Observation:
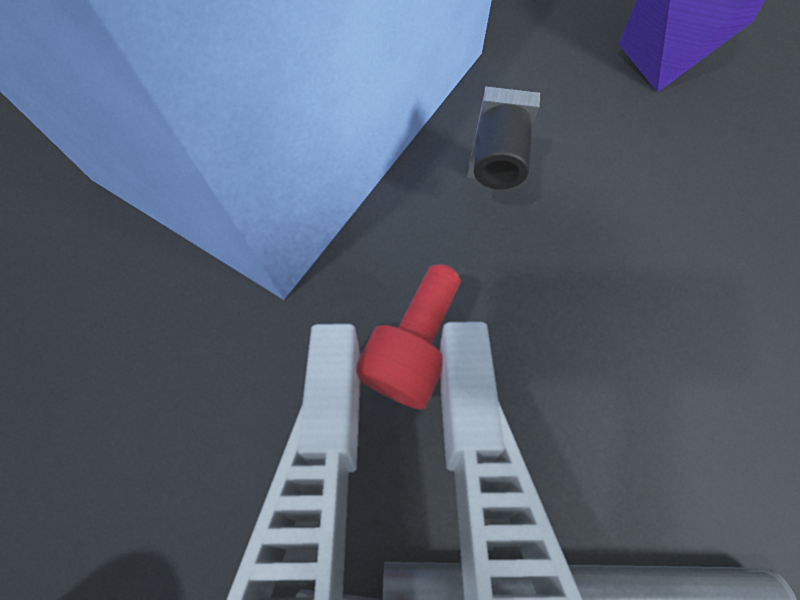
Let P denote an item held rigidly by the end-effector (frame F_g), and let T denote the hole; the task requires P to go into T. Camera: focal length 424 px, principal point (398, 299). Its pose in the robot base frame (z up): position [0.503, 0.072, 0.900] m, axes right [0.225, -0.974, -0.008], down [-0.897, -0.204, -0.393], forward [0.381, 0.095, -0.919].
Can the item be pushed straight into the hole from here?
No. Tilt the item's rear end 16° right, pivoting on its tip. Shift the item 12.2 mm right and 2.3 mm toward the camera. Then guide it straight in.
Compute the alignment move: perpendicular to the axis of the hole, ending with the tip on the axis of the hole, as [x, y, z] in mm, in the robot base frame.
[0.7, -11.9, 3.4]
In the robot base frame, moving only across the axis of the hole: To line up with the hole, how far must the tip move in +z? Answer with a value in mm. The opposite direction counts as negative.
3.4
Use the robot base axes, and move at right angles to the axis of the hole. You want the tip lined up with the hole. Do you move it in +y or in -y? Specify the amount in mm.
-y, 11.9 mm
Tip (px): (446, 271)
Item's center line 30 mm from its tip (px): (400, 365)
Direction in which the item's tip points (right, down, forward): [0.44, -0.83, 0.34]
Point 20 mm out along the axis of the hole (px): (495, 228)
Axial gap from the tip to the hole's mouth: 34.3 mm
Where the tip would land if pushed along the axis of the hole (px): (460, 175)
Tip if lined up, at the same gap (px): (491, 272)
